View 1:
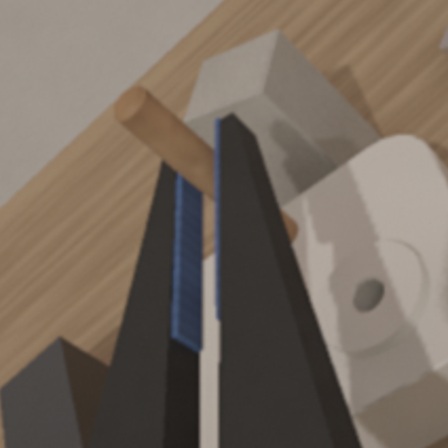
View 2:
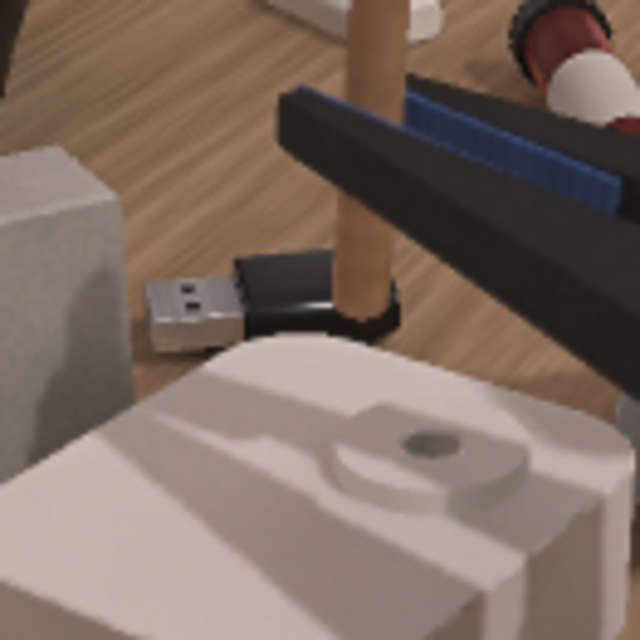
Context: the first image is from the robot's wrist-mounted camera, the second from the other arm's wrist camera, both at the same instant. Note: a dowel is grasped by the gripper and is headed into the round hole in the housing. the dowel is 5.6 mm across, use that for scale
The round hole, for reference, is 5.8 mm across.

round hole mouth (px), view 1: (367, 294)
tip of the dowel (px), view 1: (285, 236)
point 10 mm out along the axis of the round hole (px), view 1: (331, 264)
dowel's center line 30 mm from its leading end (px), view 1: (157, 127)
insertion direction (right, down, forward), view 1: [0.65, 0.63, 0.44]
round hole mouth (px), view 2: (432, 441)
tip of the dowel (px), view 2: (359, 309)
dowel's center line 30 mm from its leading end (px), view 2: (379, 7)
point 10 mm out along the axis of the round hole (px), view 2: (432, 351)
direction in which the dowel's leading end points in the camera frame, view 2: [-0.04, 0.85, 0.53]
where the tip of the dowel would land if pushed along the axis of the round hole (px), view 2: (361, 441)
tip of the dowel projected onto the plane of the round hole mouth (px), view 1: (339, 281)
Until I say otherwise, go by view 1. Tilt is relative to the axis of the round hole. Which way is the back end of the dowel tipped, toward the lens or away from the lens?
Toward the lens
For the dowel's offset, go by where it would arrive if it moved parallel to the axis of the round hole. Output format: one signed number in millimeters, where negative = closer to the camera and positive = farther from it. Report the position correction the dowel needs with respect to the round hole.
-6.9
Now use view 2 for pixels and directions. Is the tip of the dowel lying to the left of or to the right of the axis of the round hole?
left
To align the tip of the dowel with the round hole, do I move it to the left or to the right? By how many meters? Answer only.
right, 0.0070 m
